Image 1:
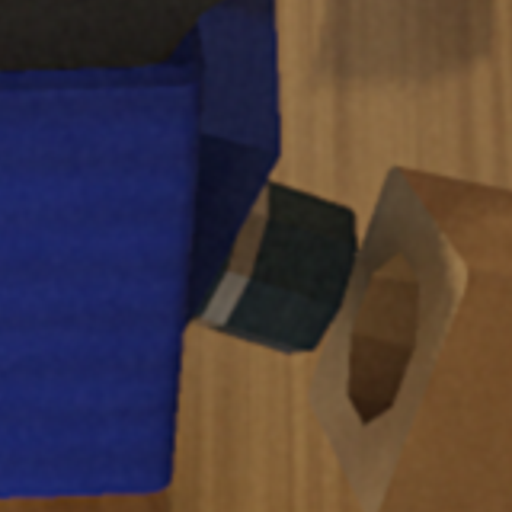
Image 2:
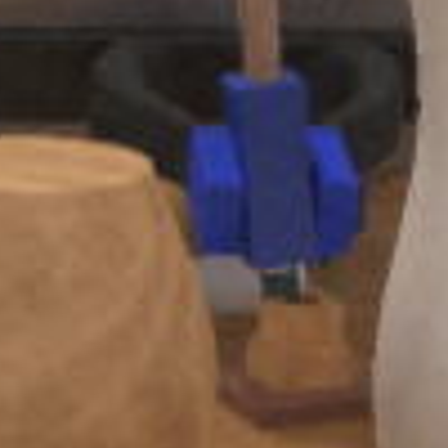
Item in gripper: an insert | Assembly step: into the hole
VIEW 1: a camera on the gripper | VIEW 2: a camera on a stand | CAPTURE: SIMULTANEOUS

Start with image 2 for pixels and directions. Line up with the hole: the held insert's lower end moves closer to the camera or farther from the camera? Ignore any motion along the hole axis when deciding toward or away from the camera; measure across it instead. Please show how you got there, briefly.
Image 2: tip at (280, 292), hole at (302, 299)
Image 1: tip at (326, 284), hole at (382, 339)
Let g be the gap along the axis, d the offset away from image 2's camera, and s the offset to the right in image 2
s ≈ -4.0 mm
In image 2 it looks 1.2 mm out along the axis: 0.96 g + 0.27 d = 1.2
In image 1 it looks -2.0 mm across the axis (down is positive): -0.65 d + 0.76 s = -2.0
Solving: g = 1.7 mm, d = -1.6 mm
Final answer: Farther
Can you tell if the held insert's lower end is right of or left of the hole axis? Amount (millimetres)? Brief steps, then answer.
Tip at (280, 292), hole at (302, 299)
Gap along the axis ≈ 1.7 mm
Pushed straight in, it lands at (280, 301)
Its miss has a component of 21.5 px left
Scale that way ≈ 5.3 px/mm
Offset = 21.5 / 5.3 = 4.1 mm
Final answer: 4.1 mm left
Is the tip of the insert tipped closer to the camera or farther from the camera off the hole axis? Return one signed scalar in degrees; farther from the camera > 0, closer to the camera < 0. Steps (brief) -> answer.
If it were straight, the insert would be seen about 74° from end-on
It's seen about 77° from end-on
Its back end leans 77 - 74 = 3° farther from the camera, so its tip points closer to the camera
Final answer: -3
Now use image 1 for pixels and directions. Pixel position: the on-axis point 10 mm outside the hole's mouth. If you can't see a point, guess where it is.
(170, 299)
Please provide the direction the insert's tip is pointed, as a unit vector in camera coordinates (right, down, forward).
[0.94, 0.28, 0.19]
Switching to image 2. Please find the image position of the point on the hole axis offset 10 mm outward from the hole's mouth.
(304, 247)
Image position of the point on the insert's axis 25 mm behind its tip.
(269, 159)
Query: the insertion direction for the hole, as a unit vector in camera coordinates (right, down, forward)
[-0.04, 1.00, 0.00]
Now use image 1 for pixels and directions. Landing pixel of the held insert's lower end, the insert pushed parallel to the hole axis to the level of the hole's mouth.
(359, 290)
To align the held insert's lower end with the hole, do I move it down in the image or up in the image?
Down
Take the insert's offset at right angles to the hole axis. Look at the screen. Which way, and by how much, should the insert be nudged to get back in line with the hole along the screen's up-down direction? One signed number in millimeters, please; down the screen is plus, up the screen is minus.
+2.0 mm
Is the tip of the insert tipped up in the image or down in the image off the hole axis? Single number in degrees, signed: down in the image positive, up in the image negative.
+7
